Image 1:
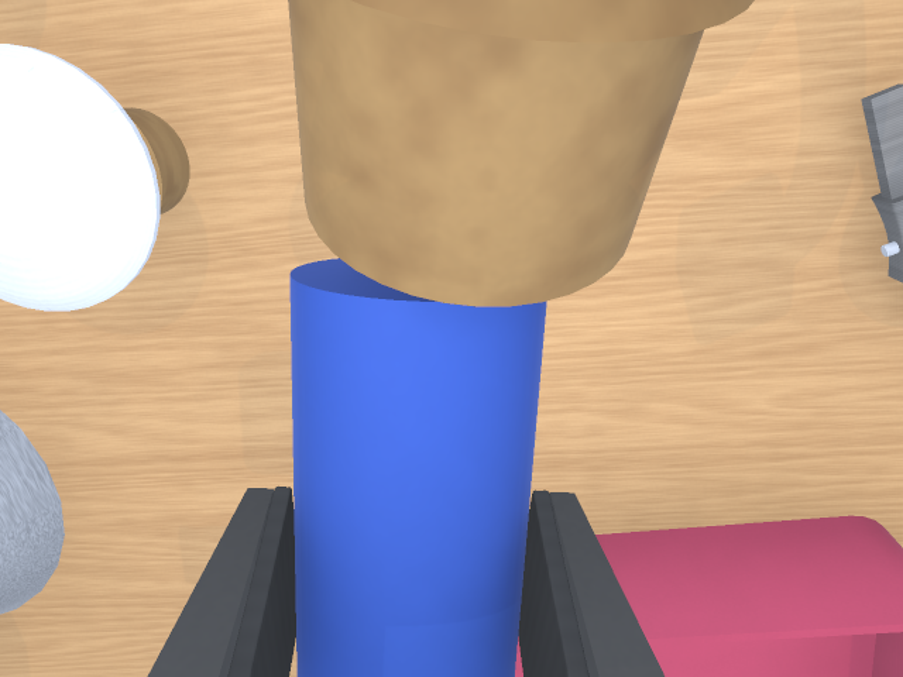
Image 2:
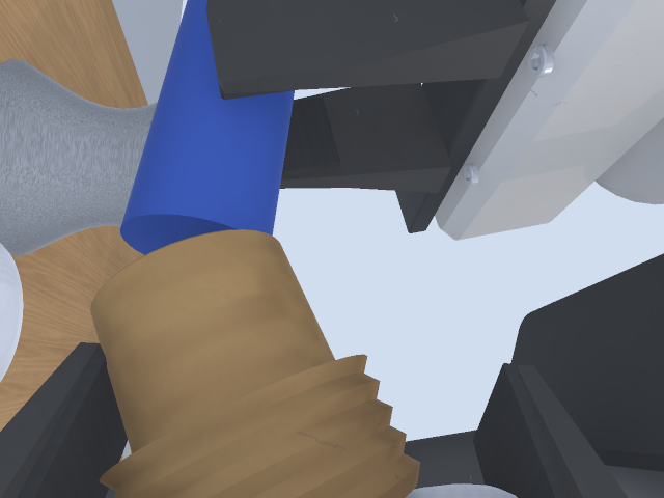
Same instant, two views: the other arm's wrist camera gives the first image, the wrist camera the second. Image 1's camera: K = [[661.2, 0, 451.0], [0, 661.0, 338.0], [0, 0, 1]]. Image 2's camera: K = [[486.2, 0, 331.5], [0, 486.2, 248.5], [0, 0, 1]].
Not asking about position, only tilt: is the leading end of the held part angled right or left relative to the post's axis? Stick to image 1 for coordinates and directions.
left

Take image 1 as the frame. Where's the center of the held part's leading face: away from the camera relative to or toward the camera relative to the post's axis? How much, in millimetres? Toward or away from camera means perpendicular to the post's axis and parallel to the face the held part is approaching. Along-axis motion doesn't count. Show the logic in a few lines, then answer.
Image 1: leading end at (470, 198), post at (420, 274)
Image 2: leading end at (193, 282), post at (196, 248)
Let g be the gap along the axis, d the offset away from image 1's camera, and s the offset to the right in image 1
s ≈ 4.2 mm
In image 1 it looks 6.9 mm out along the axis: 0.99 g + 0.17 d - 0.01 s = 6.9
In image 2 it looks 0.6 mm across the axis (right is positive): -0.98 d - 0.21 s = 0.6
Solving: g = 7.3 mm, d = -1.5 mm
=> toward, 1.5 mm

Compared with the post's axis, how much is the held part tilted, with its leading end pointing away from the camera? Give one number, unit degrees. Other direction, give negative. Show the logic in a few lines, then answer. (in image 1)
If it were straight, the held part would be seen about 87° from end-on
It's seen about 56° from end-on
Its back end leans 87 - 56 = 31° toward the camera, so its leading end points away from the camera
=> 31

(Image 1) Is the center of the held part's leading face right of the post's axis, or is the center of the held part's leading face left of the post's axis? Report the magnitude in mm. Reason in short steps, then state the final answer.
Leading end at (470, 198), post at (420, 274)
Gap along the axis ≈ 7.2 mm
Pushed straight on, it lands at (465, 279)
Its miss has a component of 45.5 px right
Scale that way ≈ 10.88 px/mm
Offset = 45.5 / 10.88 = 4.2 mm
=> right, 4.2 mm
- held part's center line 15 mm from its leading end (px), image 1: (492, 21)
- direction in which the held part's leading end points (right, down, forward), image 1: [-0.09, 0.69, 0.71]
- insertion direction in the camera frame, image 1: [-0.05, 0.96, 0.26]
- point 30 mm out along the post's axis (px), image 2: (153, 445)
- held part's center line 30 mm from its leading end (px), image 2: (270, 484)
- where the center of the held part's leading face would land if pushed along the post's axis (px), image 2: (202, 238)
